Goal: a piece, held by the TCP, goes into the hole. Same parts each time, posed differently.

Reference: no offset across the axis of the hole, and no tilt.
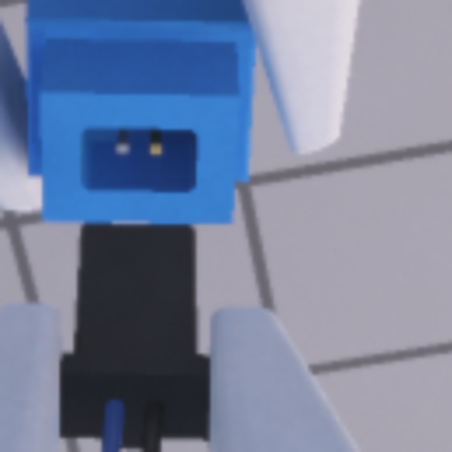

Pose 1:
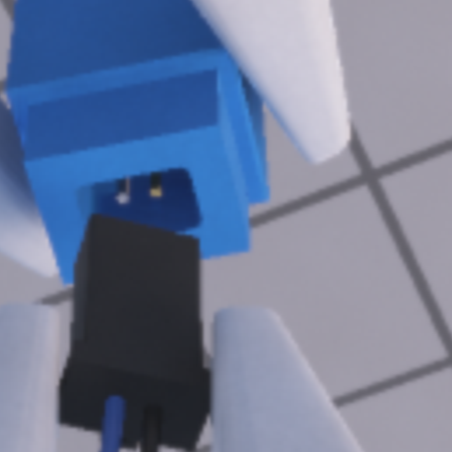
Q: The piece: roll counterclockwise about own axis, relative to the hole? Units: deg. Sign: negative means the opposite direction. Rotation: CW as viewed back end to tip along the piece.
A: -29
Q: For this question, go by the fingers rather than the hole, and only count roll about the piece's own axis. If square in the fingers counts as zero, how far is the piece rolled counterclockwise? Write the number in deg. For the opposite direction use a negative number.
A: -15
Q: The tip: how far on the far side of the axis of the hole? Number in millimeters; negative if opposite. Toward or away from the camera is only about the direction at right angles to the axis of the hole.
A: -1.8
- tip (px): x=137, y=250
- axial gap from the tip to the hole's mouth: 7.8 mm

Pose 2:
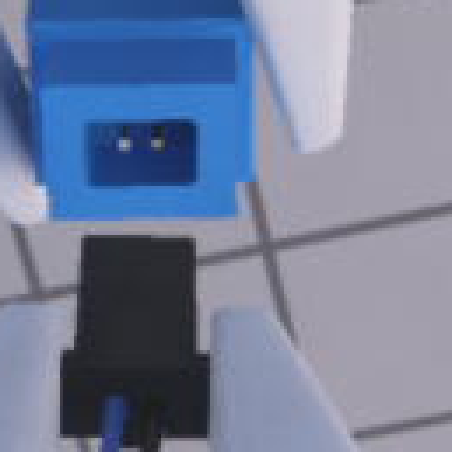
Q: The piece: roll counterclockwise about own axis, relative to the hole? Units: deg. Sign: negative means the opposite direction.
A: -2
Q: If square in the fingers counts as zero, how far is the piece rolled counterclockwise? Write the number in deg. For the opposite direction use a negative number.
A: 0
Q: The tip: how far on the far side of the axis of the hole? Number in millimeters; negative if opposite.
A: +1.8
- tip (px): x=138, y=263
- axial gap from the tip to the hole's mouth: 12.6 mm

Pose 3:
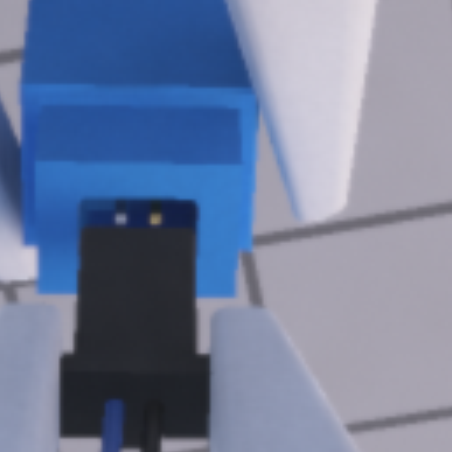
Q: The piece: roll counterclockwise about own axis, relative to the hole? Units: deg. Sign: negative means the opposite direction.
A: 0
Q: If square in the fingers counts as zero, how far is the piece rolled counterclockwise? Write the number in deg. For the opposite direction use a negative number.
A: 0
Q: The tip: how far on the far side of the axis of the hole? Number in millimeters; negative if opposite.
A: -0.3
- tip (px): x=137, y=254
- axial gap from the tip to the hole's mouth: 3.2 mm

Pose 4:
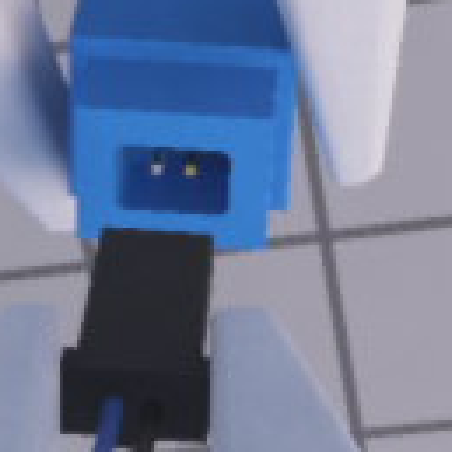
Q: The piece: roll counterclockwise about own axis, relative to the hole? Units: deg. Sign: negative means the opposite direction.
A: 0
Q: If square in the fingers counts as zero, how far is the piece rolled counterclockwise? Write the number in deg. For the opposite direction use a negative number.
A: 0
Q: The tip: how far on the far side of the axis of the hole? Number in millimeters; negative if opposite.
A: 0.0
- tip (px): x=156, y=257
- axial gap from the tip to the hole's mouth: 10.3 mm
